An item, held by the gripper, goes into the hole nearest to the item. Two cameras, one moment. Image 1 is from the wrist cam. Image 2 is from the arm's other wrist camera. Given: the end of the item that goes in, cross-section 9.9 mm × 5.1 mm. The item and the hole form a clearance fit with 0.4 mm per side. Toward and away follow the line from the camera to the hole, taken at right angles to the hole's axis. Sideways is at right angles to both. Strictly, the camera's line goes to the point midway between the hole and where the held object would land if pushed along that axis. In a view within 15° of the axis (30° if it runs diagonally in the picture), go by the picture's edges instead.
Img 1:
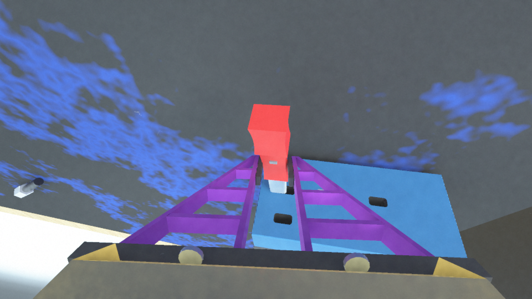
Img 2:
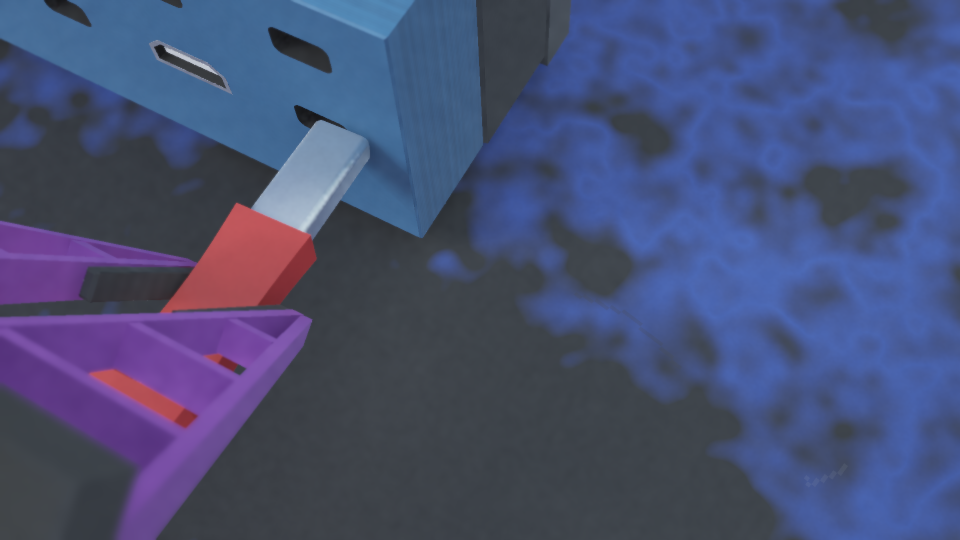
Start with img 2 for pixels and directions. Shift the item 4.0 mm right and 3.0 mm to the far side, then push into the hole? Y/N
No. That move goes the wrong way. Tilt the item's tail end 6° to the far side, pivoting on its tip. Shift the item 4.0 mm left and 3.0 mm to the far side. Then guide it straight in.

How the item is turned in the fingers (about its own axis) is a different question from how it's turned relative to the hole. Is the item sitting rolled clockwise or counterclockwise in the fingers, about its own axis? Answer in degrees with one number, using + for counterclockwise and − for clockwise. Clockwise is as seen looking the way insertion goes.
-7
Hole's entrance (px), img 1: [286, 189]
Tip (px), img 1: [278, 189]
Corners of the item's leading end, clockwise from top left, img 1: [271, 184], [286, 186], [285, 193], [270, 192]
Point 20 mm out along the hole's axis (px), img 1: [287, 173]
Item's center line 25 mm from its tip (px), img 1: [276, 171]
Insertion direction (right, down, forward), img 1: [0.03, 0.60, 0.80]
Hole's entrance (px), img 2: [322, 125]
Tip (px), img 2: [344, 138]
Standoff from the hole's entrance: 0.9 mm
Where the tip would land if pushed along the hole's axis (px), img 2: [347, 134]
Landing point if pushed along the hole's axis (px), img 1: [278, 189]

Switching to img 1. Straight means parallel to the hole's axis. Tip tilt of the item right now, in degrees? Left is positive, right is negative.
-3°
